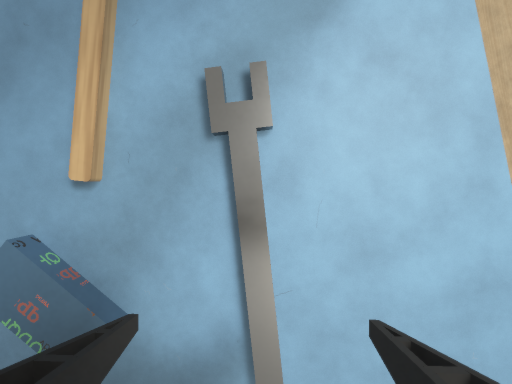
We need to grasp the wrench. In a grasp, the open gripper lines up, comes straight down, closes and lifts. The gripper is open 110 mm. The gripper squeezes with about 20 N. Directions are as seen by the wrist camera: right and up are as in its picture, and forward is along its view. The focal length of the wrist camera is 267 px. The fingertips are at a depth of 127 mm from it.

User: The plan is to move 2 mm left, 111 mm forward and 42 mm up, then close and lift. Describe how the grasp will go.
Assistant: It's held firmly, and lifts cleanly.

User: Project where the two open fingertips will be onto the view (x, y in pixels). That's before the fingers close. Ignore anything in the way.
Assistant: [191, 215] and [314, 216]

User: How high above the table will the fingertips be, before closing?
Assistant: 4 mm

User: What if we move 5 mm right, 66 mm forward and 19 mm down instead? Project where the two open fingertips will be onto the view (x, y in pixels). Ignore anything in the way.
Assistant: [185, 304] and [337, 307]
